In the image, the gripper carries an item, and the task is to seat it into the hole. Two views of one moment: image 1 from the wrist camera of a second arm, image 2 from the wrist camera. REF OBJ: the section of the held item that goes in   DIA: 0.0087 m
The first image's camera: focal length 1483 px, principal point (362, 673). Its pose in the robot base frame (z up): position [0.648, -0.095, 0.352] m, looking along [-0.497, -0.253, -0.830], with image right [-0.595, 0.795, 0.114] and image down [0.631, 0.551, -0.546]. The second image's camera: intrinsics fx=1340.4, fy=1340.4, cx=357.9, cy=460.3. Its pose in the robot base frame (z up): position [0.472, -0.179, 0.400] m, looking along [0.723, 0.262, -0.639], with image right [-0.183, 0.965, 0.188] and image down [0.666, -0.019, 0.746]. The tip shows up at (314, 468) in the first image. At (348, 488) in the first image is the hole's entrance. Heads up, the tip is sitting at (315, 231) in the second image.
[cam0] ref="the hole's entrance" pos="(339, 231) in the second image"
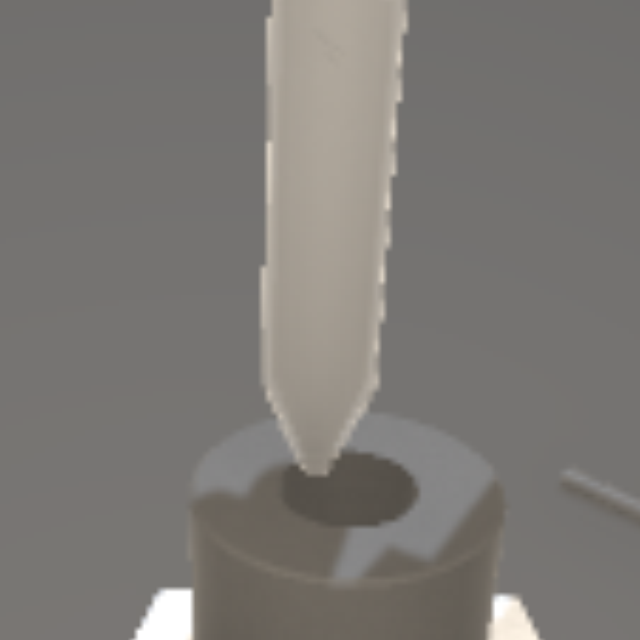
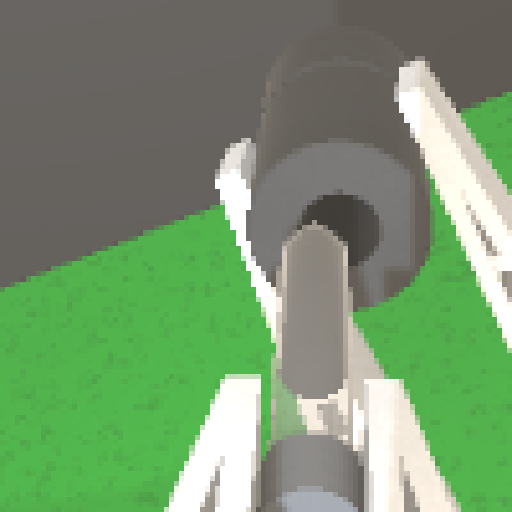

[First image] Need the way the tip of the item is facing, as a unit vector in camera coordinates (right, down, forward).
[-0.06, 0.76, 0.65]
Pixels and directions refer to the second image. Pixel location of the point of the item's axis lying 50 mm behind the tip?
(311, 450)
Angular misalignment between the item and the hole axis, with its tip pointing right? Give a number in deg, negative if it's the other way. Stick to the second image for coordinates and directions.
-1.2
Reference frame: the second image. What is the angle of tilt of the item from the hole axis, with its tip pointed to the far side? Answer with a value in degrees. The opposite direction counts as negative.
0.0
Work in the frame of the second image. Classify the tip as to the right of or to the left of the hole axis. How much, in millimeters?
Left, 3.2 mm
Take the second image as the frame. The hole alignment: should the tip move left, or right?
Right
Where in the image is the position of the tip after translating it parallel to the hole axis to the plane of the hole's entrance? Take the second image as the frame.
(315, 229)
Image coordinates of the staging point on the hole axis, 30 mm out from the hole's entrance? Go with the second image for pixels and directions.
(336, 348)
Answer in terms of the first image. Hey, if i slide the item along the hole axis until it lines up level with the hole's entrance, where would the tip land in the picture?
(314, 474)
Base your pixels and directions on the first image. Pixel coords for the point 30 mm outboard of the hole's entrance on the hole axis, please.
(366, 103)
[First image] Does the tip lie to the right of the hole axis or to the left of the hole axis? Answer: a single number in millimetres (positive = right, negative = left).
-2.7
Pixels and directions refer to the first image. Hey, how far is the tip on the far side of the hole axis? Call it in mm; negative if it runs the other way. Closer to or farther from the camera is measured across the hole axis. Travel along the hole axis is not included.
1.7
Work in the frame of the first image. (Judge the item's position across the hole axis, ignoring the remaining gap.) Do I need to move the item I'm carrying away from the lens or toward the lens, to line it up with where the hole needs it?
I need to move it toward the lens.
